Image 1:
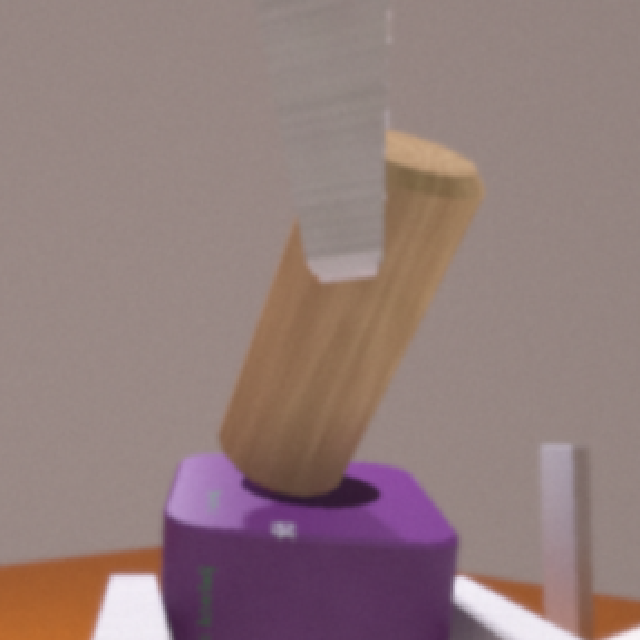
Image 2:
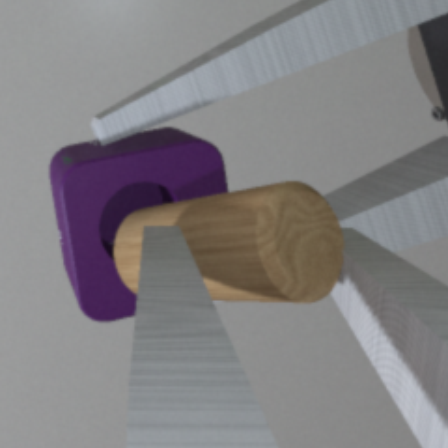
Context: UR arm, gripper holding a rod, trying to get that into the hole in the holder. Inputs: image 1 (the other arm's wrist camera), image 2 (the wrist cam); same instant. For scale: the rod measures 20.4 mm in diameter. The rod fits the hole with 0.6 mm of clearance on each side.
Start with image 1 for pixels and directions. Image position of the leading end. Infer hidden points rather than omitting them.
(276, 459)
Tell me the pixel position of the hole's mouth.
(309, 486)
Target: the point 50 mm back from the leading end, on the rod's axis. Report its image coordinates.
(408, 150)
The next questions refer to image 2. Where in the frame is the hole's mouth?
(143, 225)
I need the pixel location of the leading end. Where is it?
(147, 252)
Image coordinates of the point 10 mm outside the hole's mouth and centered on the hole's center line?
(154, 238)
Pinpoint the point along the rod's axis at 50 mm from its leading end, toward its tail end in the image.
(309, 239)
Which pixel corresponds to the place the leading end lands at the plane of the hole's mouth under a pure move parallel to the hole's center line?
(143, 247)
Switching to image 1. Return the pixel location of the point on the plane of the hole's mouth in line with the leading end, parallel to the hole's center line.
(275, 483)
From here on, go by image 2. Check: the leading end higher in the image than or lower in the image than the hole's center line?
lower
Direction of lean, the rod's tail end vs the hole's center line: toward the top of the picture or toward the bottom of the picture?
up
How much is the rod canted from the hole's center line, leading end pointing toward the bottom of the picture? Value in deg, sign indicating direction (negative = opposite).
18
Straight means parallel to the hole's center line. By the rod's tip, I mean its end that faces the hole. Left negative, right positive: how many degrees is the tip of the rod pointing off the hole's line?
-19°
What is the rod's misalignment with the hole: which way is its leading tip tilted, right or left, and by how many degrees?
Left, 19 degrees
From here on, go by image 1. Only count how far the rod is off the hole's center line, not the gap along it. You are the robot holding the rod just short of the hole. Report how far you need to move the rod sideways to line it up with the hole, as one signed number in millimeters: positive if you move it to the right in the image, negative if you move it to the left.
+5 mm
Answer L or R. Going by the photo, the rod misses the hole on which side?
L
